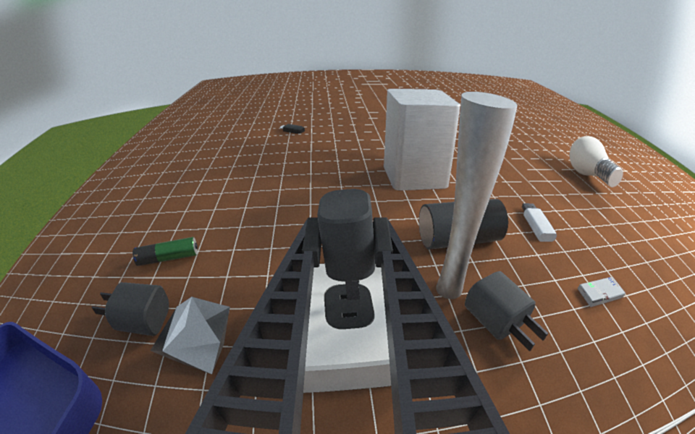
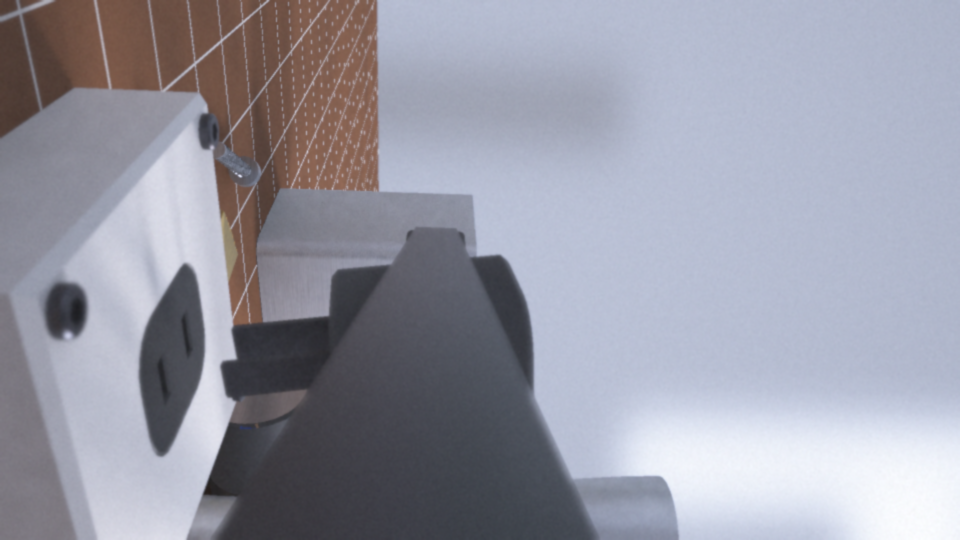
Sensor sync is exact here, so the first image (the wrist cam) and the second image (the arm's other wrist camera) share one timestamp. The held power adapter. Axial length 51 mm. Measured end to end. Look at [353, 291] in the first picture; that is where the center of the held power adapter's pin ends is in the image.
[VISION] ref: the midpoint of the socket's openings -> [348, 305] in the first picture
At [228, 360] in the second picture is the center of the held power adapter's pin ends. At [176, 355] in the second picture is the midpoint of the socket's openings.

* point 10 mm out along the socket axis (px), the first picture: [348, 292]
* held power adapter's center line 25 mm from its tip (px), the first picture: [349, 251]
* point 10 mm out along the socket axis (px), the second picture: [237, 356]
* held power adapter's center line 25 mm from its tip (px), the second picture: [374, 345]
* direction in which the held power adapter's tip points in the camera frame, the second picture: [-0.99, 0.09, -0.12]
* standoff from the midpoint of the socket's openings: 0.008 m
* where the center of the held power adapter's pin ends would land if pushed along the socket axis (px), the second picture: [183, 359]
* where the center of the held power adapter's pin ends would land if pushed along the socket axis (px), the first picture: [353, 300]

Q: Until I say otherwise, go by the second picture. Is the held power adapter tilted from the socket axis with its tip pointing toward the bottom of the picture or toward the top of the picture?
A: down

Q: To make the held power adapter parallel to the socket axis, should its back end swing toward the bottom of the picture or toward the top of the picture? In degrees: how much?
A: 7° down

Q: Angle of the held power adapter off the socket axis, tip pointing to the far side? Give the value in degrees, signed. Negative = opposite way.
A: -2

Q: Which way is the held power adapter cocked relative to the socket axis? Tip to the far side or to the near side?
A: near side

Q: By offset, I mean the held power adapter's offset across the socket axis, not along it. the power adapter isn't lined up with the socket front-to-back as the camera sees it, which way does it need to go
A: forward, toward the camera

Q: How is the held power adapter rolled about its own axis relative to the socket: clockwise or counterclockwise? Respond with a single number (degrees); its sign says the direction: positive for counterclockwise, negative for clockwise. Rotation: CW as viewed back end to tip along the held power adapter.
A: -6

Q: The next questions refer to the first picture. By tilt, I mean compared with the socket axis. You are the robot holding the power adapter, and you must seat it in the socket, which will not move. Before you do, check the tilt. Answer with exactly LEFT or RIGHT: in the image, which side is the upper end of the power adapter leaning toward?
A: LEFT

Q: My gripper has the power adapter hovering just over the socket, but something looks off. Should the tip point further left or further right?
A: Further left.
